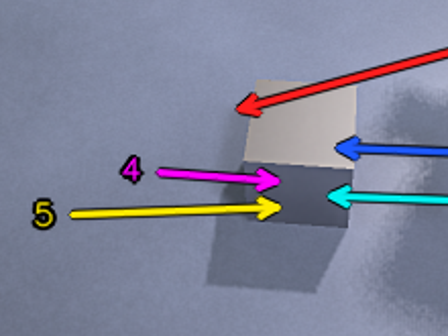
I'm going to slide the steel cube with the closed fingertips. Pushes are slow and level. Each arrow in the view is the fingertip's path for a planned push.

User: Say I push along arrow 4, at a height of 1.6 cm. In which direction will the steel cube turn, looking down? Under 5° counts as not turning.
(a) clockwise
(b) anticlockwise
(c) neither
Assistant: b
